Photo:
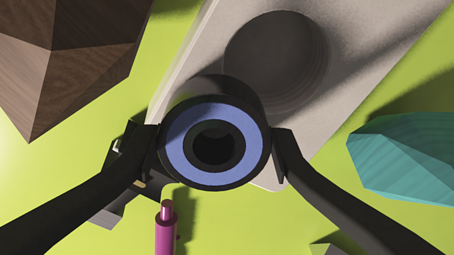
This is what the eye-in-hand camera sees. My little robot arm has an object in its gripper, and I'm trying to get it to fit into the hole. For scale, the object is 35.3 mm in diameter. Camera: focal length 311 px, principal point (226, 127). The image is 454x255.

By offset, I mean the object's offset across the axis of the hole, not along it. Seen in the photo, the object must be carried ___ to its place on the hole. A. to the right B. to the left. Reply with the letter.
A
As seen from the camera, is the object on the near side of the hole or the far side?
far
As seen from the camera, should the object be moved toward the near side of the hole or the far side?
near
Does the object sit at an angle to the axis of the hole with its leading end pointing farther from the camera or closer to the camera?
Farther
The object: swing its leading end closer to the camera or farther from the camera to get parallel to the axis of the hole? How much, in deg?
Closer, 5°
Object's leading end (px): (215, 121)
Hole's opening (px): (276, 66)
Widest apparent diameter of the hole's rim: 111 px
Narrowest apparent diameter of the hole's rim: 97 px
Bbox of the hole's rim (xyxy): [223, 11, 329, 113]
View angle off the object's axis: 27°
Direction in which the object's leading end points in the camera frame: [-0.02, -0.47, 0.88]
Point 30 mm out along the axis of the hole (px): (304, 108)
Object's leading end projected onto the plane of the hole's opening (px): (214, 116)
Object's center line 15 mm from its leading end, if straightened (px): (218, 146)
